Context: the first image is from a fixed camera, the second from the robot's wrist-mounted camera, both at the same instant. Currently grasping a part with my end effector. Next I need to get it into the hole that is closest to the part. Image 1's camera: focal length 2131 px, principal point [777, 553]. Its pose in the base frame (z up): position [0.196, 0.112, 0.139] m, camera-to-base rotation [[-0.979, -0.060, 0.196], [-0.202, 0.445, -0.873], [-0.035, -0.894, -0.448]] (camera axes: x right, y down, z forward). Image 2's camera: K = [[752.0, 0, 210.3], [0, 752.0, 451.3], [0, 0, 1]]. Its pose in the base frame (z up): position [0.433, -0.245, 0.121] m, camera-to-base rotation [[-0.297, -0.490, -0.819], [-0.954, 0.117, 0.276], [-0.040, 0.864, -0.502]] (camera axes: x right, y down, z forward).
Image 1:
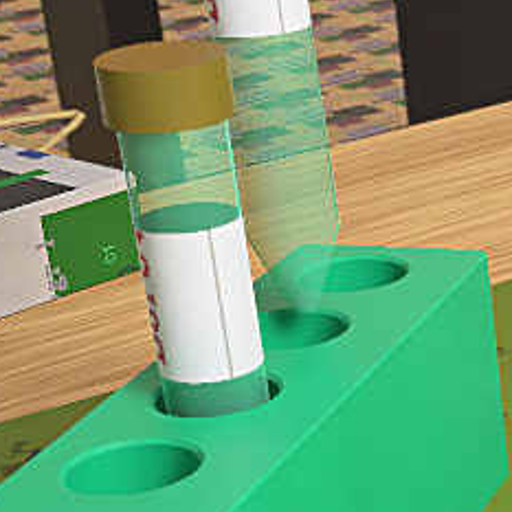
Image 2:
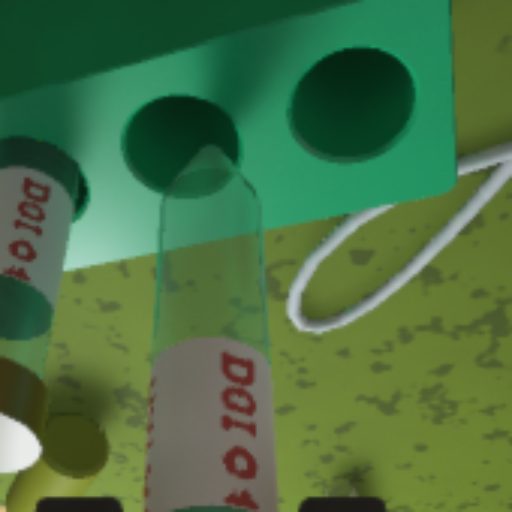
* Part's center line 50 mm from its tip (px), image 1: [259, 20]
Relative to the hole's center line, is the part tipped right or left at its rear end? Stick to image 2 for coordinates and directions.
Right
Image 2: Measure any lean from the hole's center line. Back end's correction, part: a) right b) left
b
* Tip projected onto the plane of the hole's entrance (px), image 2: [211, 149]
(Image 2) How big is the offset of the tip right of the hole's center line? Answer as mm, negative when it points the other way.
+4.9
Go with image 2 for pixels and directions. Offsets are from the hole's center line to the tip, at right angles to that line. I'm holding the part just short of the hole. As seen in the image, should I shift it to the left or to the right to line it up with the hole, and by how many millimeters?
To the left, 4.9 mm
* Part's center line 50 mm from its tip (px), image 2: [210, 386]
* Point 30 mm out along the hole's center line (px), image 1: [264, 159]
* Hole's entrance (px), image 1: [288, 328]
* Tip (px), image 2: [210, 155]
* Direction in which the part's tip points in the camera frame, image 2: [0.00, -0.84, 0.55]
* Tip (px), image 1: [305, 310]
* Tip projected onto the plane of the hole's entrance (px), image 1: [306, 319]
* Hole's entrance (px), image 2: [182, 149]
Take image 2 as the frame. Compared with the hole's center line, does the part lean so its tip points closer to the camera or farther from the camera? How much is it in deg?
Farther, 3°
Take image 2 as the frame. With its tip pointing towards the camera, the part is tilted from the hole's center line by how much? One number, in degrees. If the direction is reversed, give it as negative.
-3
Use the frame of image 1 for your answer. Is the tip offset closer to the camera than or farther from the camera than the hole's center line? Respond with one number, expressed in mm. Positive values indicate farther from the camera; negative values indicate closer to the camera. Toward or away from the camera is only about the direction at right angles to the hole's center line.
+3.8
